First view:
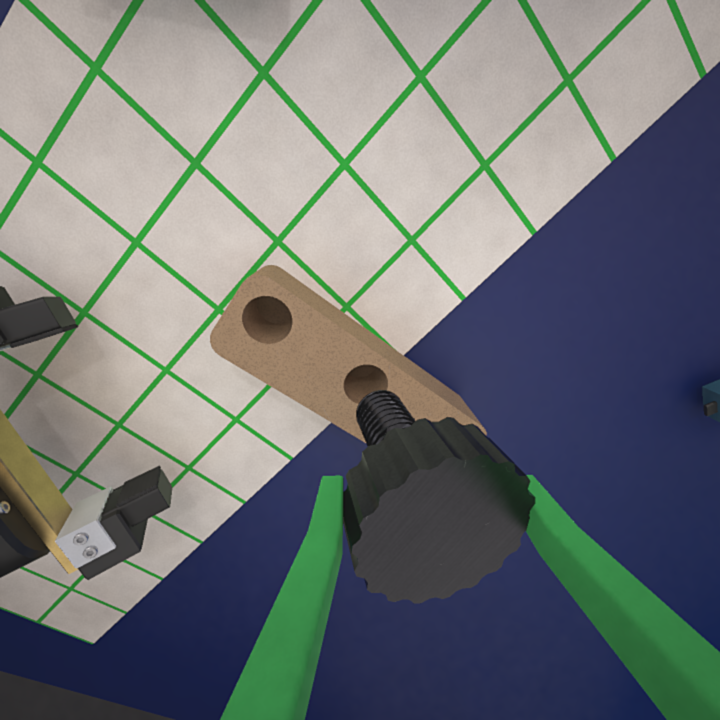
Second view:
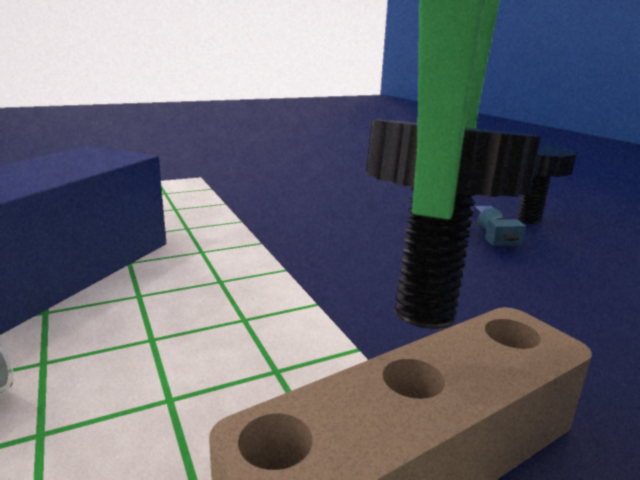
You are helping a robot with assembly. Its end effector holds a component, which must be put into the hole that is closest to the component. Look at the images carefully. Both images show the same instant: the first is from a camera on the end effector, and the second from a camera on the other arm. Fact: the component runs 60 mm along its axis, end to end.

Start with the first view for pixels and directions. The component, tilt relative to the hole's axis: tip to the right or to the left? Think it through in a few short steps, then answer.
Tip at (378, 410)
50 mm back along its center line: (431, 505)
If it were straight, that would be at (405, 507)
The difference has a component of 25.9 px to the right
At about 3.74 px/mm, that's 25.9 / 3.74 = 6.9 mm
Its back end leans asin(6.9 / 50) = 8° that way, so its tip points to the left
Answer: Left
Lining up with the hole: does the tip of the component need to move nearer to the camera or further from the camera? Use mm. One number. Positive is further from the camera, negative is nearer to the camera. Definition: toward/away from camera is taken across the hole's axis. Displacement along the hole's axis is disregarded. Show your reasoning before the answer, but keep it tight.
The first view: tip at (378, 410), hole at (365, 385)
The second view: tip at (423, 316), hole at (413, 377)
Let g be the gap along the axis, d the offset away from the first view's camera, and s the offset to the right in the first view
s ≈ 2.6 mm
In the first view it looks 11.1 mm out along the axis: 0.46 g + 0.89 d - 0.02 s = 11.1
In the second view it looks 19.3 mm out along the axis: 0.8 g + 0.09 d + 0.6 s = 19.3
Solving: g = 22.0 mm, d = 1.1 mm
Answer: -1.1
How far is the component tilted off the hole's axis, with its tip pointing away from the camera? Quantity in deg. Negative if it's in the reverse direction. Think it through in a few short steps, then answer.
If it were straight, the component would be seen about 32° from end-on
It's seen about 35° from end-on
Its back end leans 35 - 32 = 3° further from the camera, so its tip points nearer to the camera
Answer: -3
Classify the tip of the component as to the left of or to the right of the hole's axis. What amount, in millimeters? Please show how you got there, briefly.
Tip at (378, 410), hole at (365, 385)
Gap along the axis ≈ 22.1 mm
Pushed straight in, it lands at (372, 385)
Its miss has a component of 5.7 px to the right
Scale that way ≈ 2.17 px/mm
Offset = 5.7 / 2.17 = 2.6 mm
Answer: Right, 2.6 mm
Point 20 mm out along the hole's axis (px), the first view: (371, 407)
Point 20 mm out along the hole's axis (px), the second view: (420, 326)
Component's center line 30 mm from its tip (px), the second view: (438, 226)
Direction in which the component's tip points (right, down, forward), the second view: [-0.09, 0.96, 0.25]
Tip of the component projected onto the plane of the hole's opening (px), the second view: (416, 373)
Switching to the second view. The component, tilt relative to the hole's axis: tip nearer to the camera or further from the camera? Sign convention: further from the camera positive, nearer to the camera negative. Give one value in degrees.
-8
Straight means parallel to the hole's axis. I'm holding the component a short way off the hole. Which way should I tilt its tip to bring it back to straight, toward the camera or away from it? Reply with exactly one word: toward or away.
away
